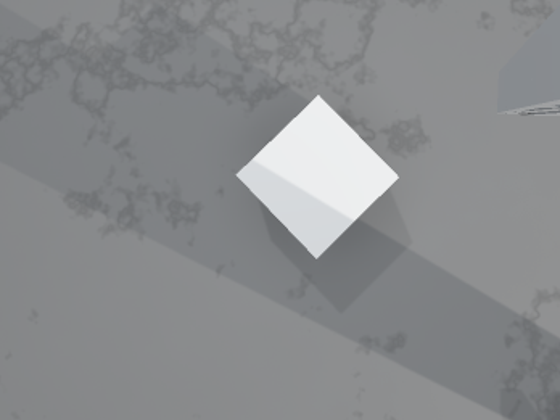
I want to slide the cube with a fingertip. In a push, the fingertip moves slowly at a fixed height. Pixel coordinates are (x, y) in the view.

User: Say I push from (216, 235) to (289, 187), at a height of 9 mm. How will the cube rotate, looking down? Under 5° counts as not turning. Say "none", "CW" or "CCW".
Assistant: none
